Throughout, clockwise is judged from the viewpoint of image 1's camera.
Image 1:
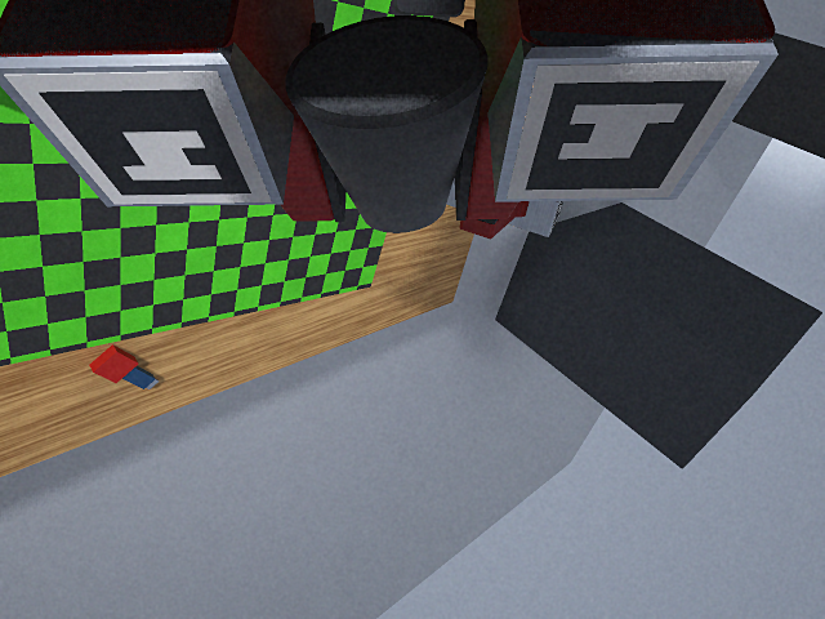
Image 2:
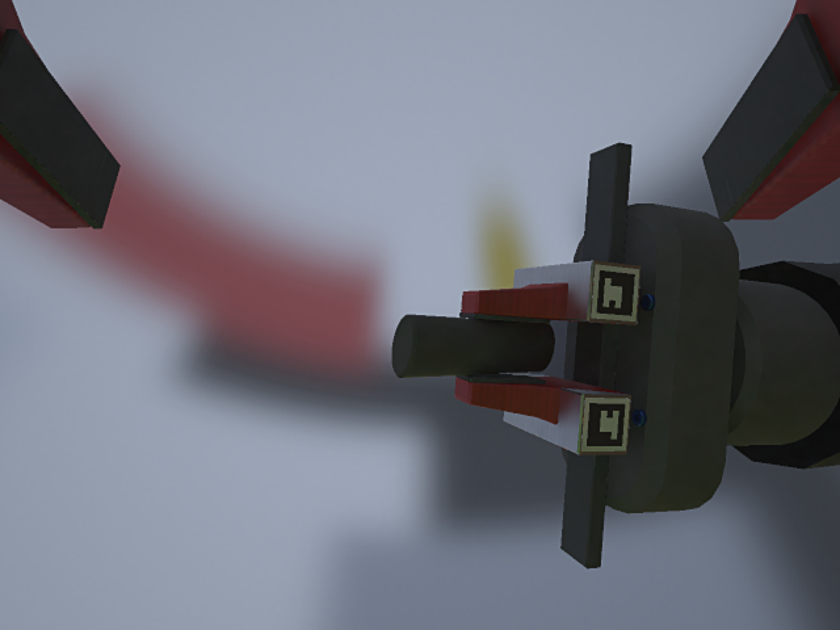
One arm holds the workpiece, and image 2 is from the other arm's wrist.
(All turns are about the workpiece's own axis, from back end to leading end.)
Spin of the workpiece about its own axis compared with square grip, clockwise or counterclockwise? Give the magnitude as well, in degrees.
counterclockwise, 8 deg
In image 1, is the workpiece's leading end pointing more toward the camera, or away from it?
away
